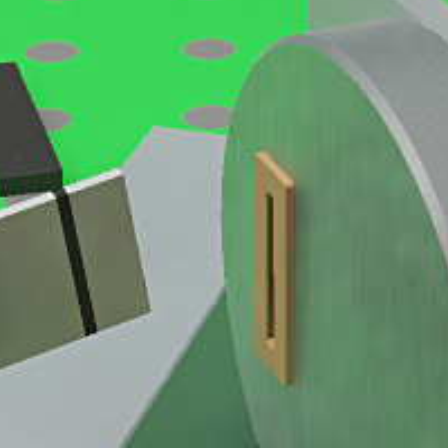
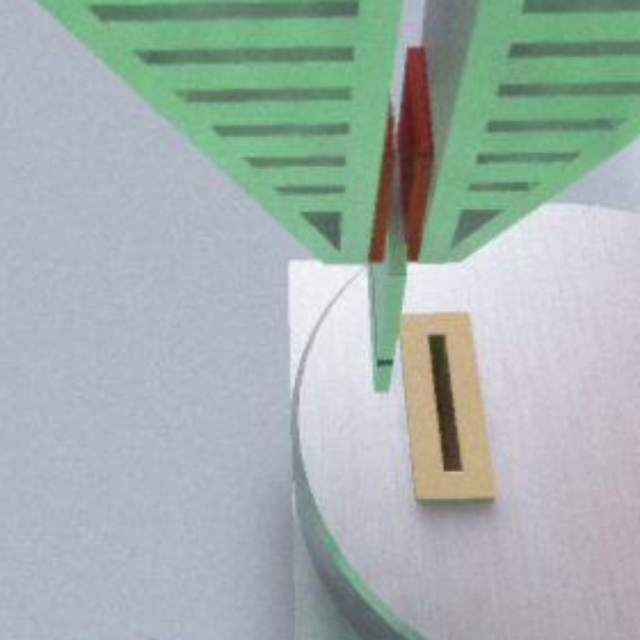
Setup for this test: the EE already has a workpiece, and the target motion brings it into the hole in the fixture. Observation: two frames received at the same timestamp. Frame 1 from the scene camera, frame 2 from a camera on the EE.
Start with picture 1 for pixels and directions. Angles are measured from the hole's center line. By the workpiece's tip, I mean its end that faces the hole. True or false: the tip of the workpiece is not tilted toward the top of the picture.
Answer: False
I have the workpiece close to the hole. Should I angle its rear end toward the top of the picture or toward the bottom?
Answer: Top
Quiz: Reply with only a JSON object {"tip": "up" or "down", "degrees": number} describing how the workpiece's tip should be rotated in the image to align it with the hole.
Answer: {"tip": "down", "degrees": 8}
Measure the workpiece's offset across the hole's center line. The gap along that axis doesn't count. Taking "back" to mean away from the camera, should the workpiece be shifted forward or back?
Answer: forward
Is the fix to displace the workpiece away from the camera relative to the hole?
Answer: No
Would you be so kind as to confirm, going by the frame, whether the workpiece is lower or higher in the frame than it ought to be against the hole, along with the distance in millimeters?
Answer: Higher, 8.3 mm
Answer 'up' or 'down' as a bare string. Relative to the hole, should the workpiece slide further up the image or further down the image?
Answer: down
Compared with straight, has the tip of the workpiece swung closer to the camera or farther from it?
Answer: closer
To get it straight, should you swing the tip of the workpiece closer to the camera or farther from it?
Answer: farther
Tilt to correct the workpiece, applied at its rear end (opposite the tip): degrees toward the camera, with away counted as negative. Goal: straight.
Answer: 4°
